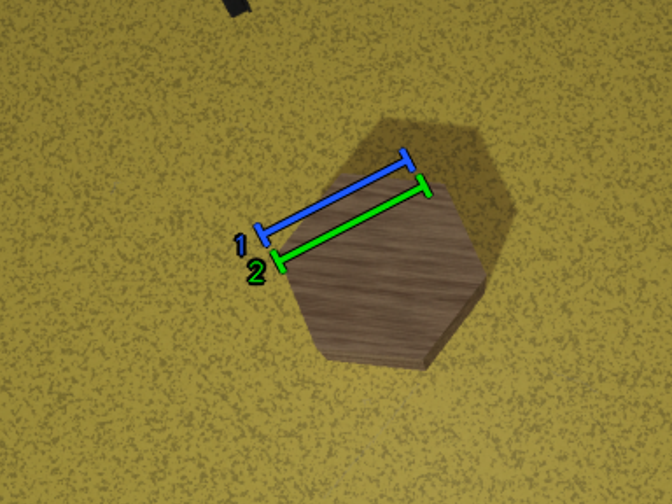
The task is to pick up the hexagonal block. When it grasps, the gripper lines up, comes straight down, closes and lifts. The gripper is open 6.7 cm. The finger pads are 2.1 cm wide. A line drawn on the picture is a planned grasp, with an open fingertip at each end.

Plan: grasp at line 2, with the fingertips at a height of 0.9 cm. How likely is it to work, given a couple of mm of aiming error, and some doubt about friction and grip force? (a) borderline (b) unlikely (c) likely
b
